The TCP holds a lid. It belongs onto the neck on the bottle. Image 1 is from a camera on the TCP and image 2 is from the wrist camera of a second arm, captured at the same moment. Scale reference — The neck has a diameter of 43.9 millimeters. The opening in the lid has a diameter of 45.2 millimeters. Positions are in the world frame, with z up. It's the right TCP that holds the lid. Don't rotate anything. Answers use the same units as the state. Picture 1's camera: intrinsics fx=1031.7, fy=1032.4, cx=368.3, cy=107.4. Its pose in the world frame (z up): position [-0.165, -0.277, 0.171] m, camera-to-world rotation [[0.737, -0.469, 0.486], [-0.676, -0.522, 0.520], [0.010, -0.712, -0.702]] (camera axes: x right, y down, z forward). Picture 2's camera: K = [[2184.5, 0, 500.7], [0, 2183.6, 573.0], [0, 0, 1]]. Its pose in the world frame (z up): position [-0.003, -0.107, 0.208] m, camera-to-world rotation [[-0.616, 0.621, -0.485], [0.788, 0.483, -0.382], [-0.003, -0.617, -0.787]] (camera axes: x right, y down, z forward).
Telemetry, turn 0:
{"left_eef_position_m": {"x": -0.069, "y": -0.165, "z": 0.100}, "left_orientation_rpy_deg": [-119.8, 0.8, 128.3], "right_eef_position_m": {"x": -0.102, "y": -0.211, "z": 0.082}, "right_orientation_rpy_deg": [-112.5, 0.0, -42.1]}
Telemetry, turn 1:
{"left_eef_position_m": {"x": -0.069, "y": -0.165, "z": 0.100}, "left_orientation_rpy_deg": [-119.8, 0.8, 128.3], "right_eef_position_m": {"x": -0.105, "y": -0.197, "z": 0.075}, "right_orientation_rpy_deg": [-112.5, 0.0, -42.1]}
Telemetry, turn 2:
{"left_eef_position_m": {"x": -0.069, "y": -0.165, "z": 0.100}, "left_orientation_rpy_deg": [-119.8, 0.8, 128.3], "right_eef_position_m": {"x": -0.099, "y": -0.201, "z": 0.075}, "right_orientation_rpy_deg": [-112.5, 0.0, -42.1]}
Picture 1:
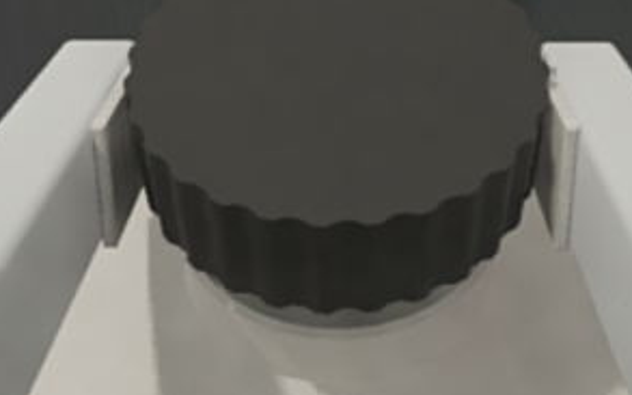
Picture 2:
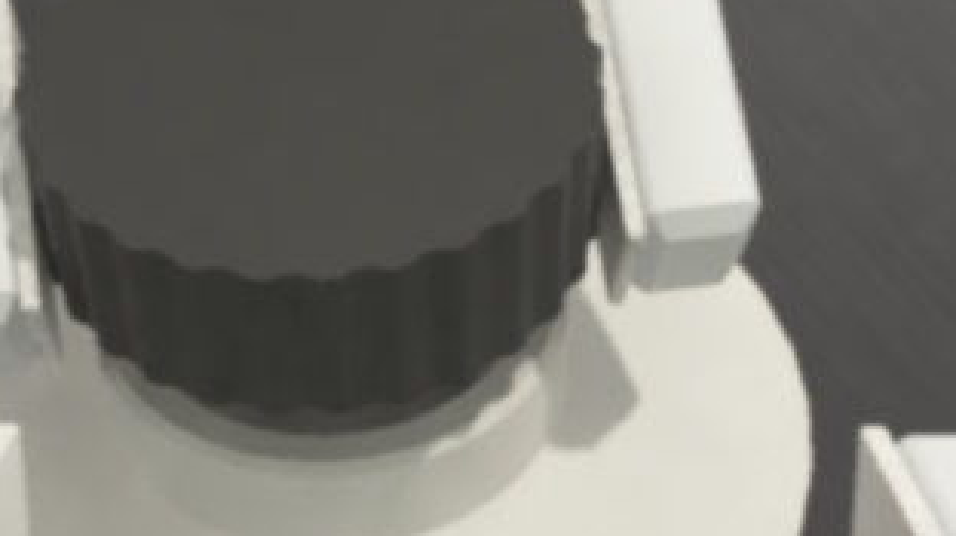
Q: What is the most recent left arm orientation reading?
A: [-119.8, 0.8, 128.3]
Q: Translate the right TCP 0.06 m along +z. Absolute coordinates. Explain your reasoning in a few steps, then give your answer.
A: Now at {"x": -0.099, "y": -0.201, "z": 0.075}
Move by {"x": 0.000, "y": 0.000, "z": 0.060}
x: -0.099 + 0.000 = -0.099
y: -0.201 + 0.000 = -0.201
z: 0.075 + 0.060 = 0.135
=> {"x": -0.099, "y": -0.201, "z": 0.135}
